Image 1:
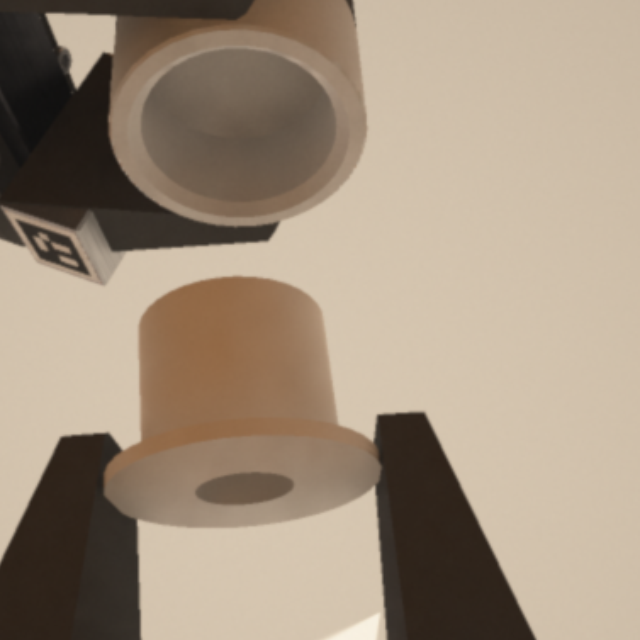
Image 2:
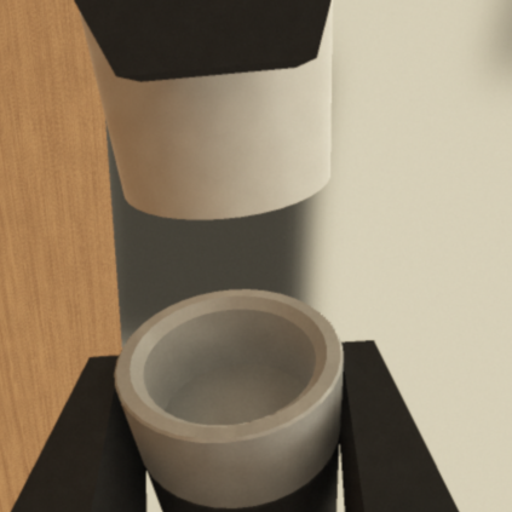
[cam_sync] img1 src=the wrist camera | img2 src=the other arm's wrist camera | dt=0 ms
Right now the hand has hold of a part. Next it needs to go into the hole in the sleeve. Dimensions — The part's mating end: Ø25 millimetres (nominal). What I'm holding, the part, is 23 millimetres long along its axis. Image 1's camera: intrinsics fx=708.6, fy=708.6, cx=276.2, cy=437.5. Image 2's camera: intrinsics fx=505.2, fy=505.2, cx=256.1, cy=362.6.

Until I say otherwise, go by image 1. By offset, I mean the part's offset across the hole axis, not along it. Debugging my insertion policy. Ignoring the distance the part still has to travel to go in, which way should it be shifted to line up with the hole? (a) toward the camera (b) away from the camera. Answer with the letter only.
a
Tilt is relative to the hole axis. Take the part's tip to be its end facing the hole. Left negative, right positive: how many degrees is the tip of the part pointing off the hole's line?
-3°
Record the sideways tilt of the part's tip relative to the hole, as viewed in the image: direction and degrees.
Left, 3°
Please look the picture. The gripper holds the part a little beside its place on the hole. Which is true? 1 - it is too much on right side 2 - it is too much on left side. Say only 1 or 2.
2
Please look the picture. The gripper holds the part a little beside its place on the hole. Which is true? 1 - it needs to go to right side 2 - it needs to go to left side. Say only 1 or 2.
1
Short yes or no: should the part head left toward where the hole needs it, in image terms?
No
